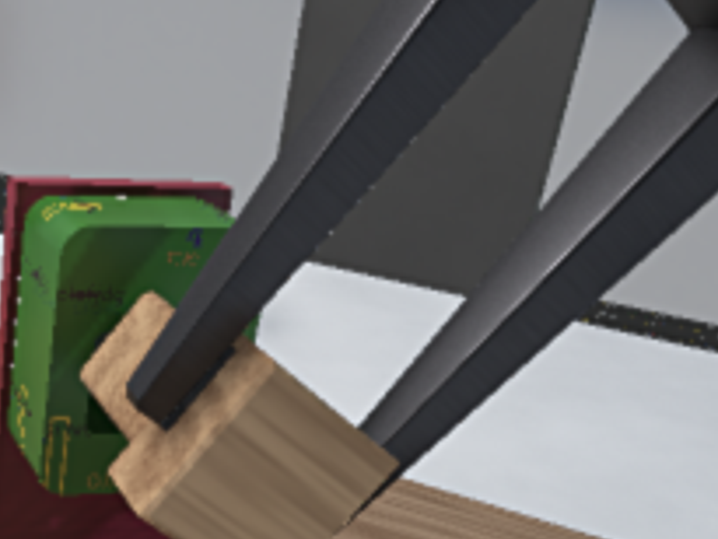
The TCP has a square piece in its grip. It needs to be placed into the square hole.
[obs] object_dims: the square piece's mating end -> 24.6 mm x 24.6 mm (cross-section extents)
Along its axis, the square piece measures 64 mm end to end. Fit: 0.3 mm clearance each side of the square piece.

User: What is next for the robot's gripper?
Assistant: Twist the square piece 35 degrees counterclockwise, as seen from its back end. Shift the square piece 1.7 mm right and 8.7 mm down in the image. Then guide it straight in.
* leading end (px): (151, 363)
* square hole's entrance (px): (141, 382)
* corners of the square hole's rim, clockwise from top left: (95, 331), (199, 330), (183, 430), (84, 434)
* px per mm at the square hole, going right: 4.1
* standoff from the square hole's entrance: 10.1 mm
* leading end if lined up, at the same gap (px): (156, 398)
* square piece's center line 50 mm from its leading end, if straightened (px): (248, 457)
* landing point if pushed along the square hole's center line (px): (136, 348)
